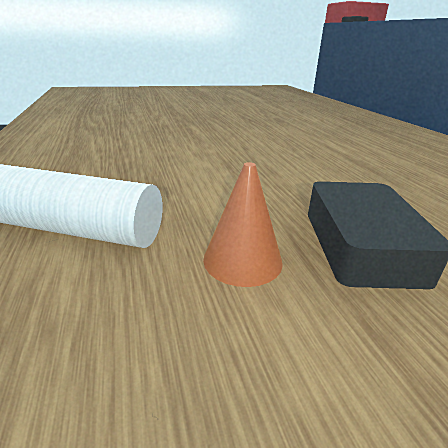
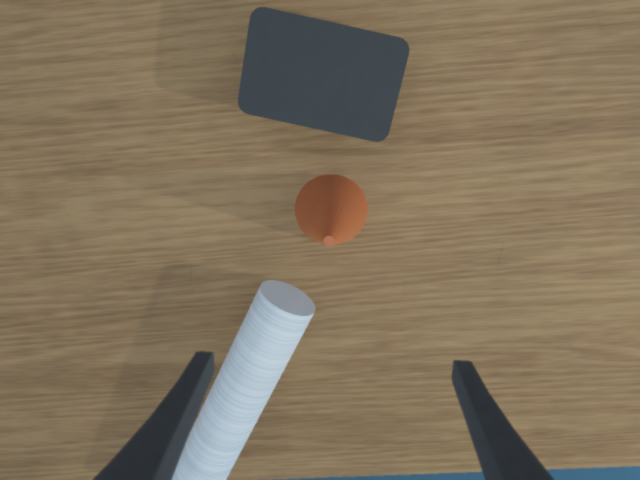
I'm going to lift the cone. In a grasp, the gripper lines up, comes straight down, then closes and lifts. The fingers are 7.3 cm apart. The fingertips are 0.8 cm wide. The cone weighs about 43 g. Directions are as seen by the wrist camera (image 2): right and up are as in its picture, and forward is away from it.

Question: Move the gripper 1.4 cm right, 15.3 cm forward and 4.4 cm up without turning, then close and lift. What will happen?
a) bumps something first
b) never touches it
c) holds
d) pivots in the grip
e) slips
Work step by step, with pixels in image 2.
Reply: Open fingertips: [290, 229] and [409, 232]
Their height above the table: 3.9 cm
Way in: clear.
The fingers overlap it by 2.5 cm from their tips.
Width at the pads: 2.2 cm
Once gripped, the pads press on it about 20° from head-on.
Weight: about 43 g
Center of mass: [330, 217], 0.2 cm horizontally from the middle of where it's gripped
The pads can hold that.
Answer: c
